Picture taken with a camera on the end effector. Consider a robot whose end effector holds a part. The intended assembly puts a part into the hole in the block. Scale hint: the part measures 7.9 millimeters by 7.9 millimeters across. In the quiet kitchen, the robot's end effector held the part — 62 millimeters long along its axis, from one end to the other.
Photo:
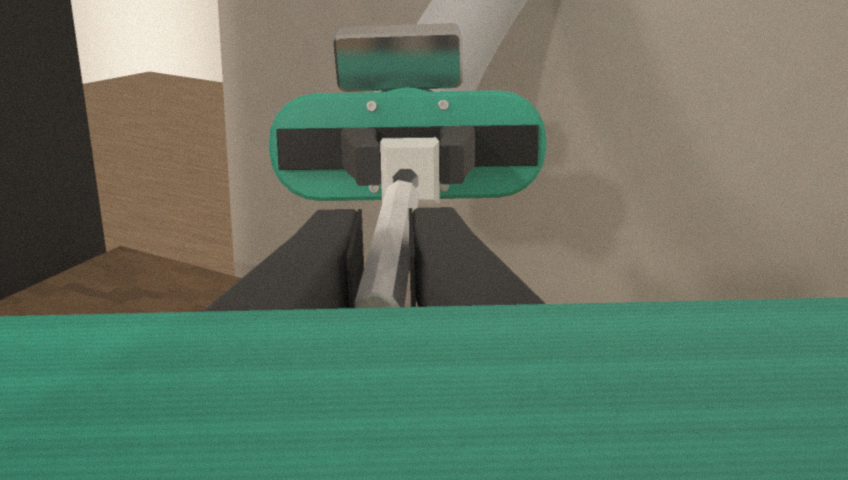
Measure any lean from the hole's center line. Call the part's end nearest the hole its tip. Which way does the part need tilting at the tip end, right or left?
Left

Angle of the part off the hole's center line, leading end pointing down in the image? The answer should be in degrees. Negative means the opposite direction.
-10

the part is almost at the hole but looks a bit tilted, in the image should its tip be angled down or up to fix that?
its tip should be angled down.

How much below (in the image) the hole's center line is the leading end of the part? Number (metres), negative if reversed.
-0.0041

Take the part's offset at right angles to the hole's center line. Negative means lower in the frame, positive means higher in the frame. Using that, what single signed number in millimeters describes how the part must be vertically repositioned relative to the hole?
-4.1 mm
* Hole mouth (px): (405, 181)
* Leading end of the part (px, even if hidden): (401, 196)
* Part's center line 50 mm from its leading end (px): (383, 284)
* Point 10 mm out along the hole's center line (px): (405, 185)
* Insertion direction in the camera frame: [-0.03, -0.20, 0.98]
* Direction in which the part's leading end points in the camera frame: [0.03, -0.37, 0.93]

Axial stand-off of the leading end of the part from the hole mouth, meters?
Unclear from nearly end-on: probably 0.0450 to 0.0690 m. A look from the side would settle it.
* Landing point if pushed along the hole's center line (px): (402, 169)
